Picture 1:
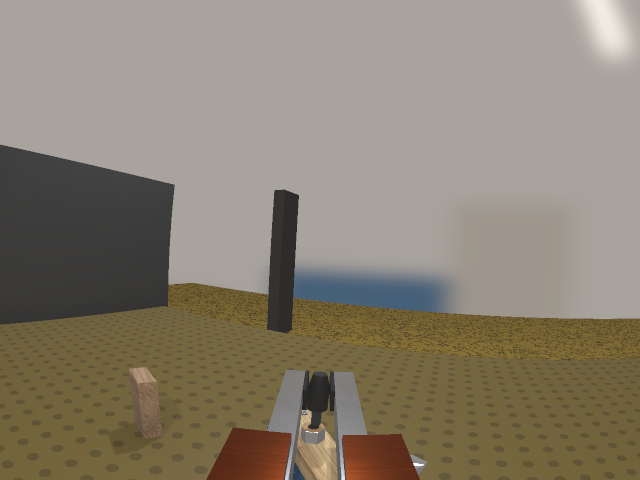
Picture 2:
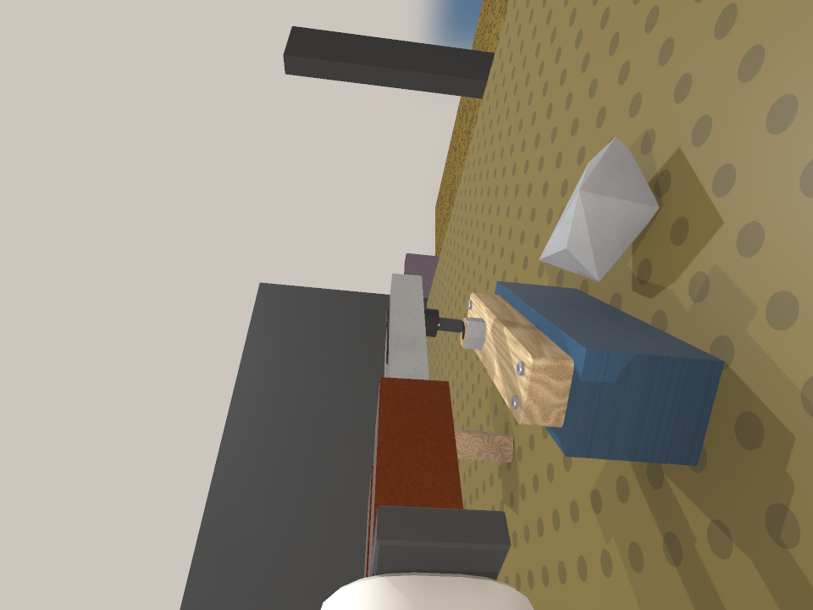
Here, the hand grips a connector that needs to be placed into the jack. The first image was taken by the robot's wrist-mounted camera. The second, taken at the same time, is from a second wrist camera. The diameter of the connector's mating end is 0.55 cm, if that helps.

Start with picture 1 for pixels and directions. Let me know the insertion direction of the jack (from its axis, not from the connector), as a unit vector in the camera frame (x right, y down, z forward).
[-0.06, 1.00, -0.03]
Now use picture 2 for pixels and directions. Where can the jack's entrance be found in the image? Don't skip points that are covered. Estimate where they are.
(463, 332)
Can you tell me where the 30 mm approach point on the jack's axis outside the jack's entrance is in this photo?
(390, 325)
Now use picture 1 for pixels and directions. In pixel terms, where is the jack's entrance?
(313, 426)
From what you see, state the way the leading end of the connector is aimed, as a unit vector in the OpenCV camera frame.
[-0.08, 1.00, -0.03]
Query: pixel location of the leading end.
(315, 424)
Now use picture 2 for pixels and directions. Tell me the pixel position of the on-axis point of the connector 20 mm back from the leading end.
(414, 320)
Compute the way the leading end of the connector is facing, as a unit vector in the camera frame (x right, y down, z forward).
[0.99, 0.12, 0.08]
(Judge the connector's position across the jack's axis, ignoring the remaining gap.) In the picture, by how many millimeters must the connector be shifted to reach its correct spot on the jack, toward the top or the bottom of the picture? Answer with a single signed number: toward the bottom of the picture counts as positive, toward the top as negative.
+2.3 mm
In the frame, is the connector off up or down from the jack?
up
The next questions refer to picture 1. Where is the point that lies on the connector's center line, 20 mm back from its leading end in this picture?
(318, 393)
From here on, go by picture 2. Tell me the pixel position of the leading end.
(462, 326)
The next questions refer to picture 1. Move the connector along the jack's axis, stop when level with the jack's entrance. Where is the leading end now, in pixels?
(315, 424)
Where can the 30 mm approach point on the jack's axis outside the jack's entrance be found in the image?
(316, 378)
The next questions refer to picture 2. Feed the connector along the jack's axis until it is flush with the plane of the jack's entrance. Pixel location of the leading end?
(463, 326)
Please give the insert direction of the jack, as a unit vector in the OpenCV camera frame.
[0.99, 0.09, 0.07]
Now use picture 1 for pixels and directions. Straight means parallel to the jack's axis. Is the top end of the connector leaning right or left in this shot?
Right.
